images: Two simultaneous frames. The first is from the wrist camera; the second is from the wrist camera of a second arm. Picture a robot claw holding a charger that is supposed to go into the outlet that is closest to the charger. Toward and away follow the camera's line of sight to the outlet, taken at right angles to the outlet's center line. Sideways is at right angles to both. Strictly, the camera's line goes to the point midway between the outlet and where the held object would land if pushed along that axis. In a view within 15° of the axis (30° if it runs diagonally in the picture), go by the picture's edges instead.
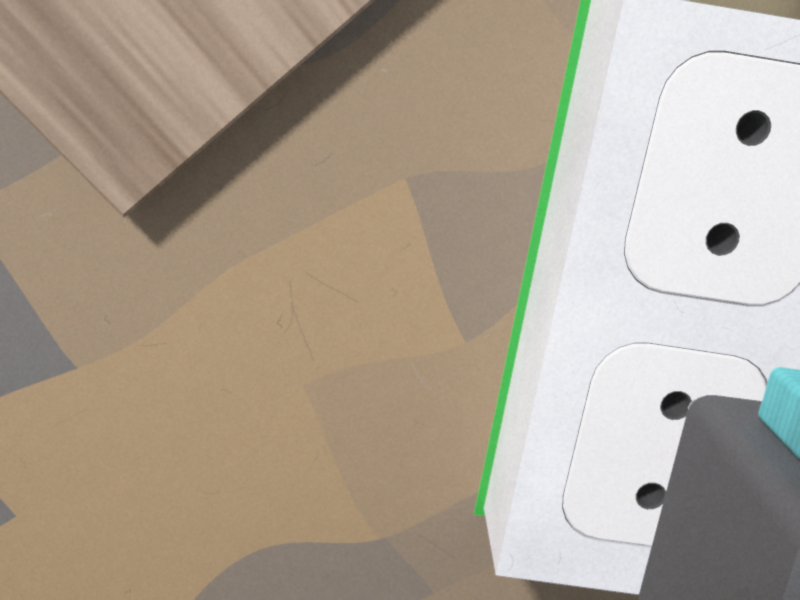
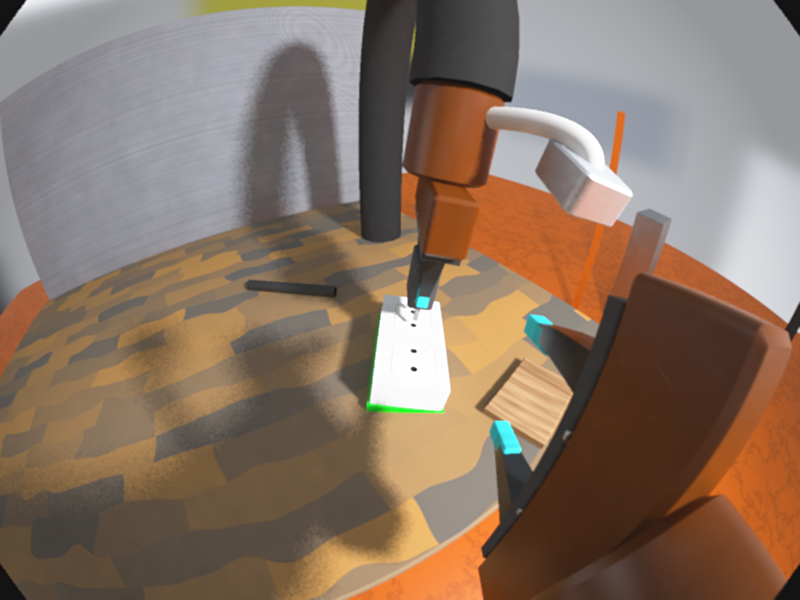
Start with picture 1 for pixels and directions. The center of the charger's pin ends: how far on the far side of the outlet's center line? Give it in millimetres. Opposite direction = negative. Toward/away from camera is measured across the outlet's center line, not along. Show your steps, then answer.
Picture 1: tip at (686, 456), outlet at (663, 451)
Picture 2: tip at (414, 312), outlet at (413, 318)
Let g be the gap along the axis, d the offset away from picture 1's camera, and s the offset to the right in picture 1
s ≈ 2.9 mm
In picture 1 it looks 2.6 mm out along the axis: 0.53 g + 0.84 d - 0.01 s = 2.6
In picture 2 it looks 4.8 mm out along the axis: 0.8 g + 0.37 d - 0.48 s = 4.8
Solving: g = 8.9 mm, d = -2.5 mm
Final answer: -2.5
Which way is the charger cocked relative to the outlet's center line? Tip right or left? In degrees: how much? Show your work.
Tip at (686, 456)
30 mm back along its center line: (757, 559)
If it were straight, that would be at (756, 559)
The difference has a component of 0.3 px right
At about 7.27 px/mm, that's 0.3 / 7.27 = 0.0 mm
Its back end leans asin(0.0 / 30) = 0° that way
Final answer: 0°
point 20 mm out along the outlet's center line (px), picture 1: (700, 509)
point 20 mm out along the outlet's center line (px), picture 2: (417, 299)
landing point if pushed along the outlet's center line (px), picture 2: (412, 321)
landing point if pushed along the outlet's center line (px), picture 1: (670, 433)
